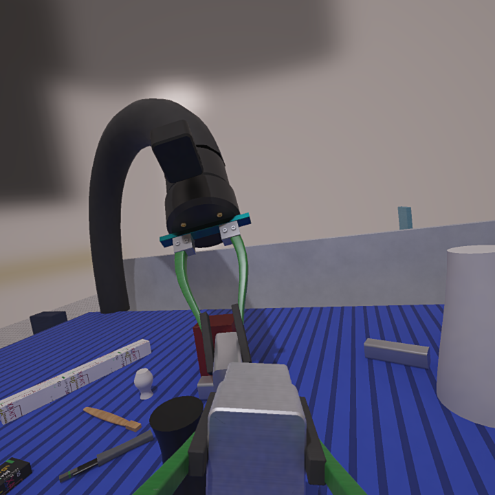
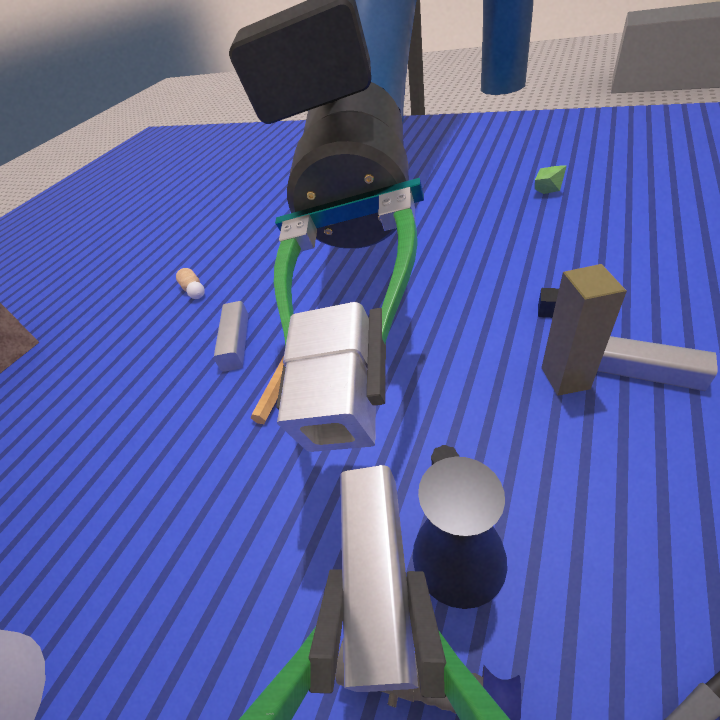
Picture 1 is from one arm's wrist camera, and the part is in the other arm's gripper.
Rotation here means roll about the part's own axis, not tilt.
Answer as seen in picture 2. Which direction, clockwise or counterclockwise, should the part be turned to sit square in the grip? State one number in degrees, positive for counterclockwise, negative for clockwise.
-12
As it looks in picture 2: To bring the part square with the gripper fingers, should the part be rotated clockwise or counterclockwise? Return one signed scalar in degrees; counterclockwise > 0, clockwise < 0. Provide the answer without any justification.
-12
